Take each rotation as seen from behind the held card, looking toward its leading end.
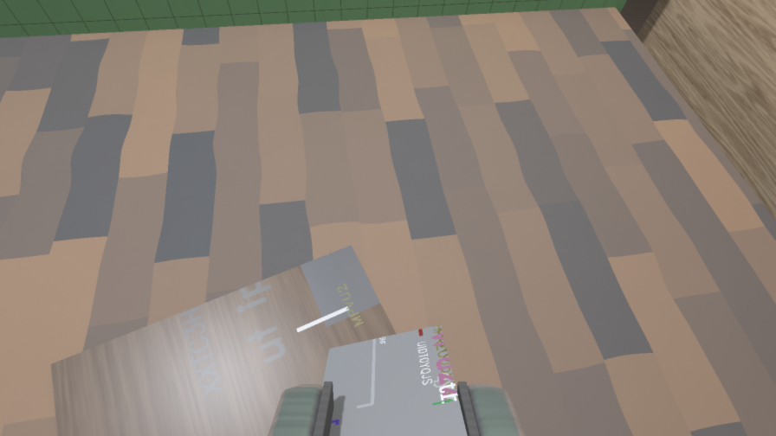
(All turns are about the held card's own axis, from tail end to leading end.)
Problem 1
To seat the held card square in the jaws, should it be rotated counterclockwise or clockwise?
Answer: Clockwise
